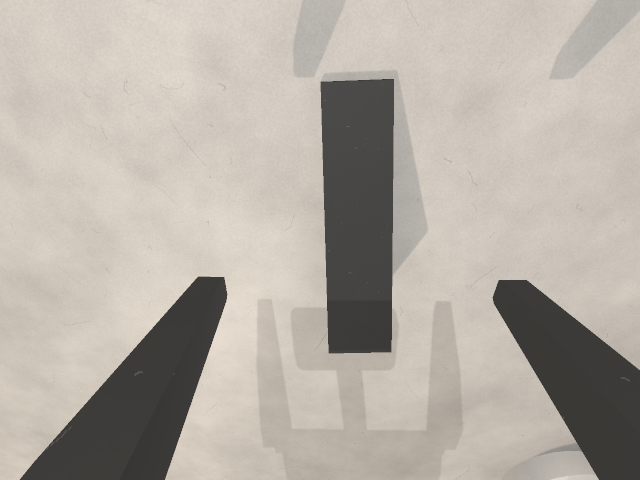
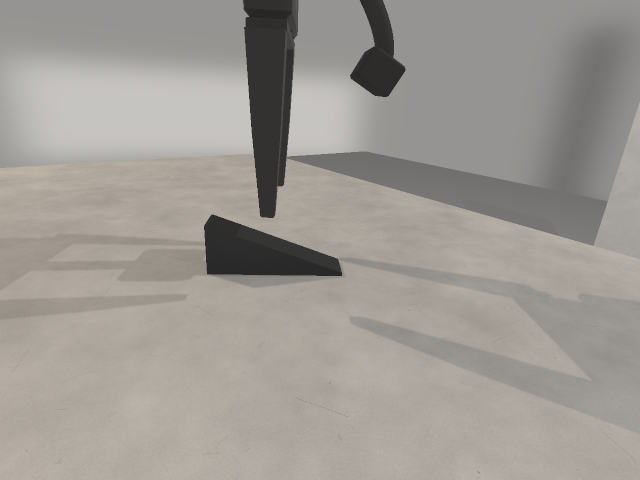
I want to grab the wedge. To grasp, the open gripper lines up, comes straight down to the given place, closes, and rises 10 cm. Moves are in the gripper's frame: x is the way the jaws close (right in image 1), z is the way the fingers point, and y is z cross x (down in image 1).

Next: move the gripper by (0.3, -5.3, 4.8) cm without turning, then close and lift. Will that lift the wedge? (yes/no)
no

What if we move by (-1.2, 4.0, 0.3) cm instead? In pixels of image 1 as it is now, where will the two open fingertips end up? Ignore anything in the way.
(212, 360) and (434, 363)

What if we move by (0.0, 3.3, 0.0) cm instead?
(238, 355) and (471, 358)

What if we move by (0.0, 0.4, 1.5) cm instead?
(237, 268) and (473, 270)

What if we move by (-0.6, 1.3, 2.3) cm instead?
(229, 276) and (446, 279)

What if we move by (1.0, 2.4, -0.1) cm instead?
(261, 339) and (505, 342)

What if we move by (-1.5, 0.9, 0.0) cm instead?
(186, 305) and (444, 308)
